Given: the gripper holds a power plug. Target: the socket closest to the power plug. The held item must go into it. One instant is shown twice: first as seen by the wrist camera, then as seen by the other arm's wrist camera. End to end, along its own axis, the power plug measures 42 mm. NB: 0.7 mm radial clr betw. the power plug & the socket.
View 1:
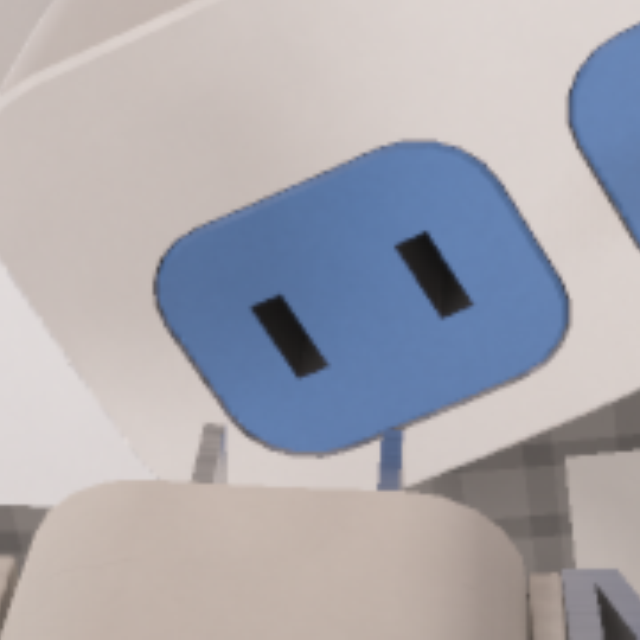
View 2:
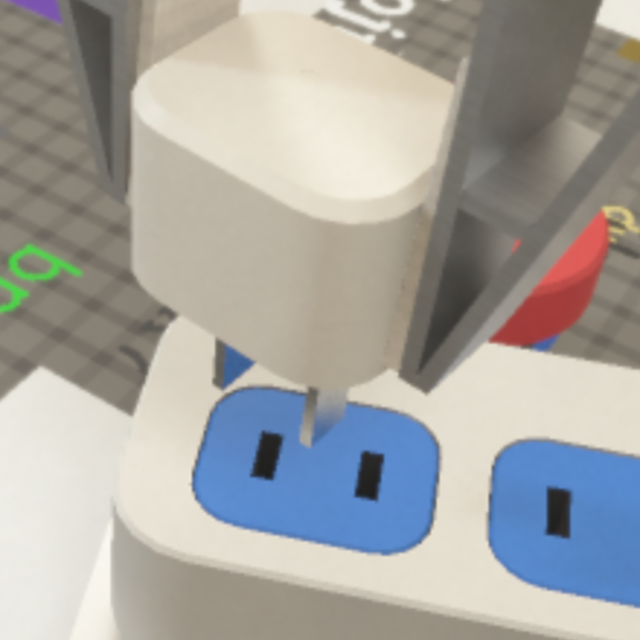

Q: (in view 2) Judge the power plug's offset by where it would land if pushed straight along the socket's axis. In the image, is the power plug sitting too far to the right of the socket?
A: No
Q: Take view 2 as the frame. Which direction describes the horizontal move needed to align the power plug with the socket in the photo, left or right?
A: Right
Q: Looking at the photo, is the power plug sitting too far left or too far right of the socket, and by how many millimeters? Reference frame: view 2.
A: Too far left, 5.8 mm
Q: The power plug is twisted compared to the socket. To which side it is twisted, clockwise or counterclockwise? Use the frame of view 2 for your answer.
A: Clockwise
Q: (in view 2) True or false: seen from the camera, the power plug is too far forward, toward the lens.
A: True
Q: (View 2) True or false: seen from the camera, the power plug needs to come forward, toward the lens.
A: False
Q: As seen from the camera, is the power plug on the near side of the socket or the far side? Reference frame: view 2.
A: near
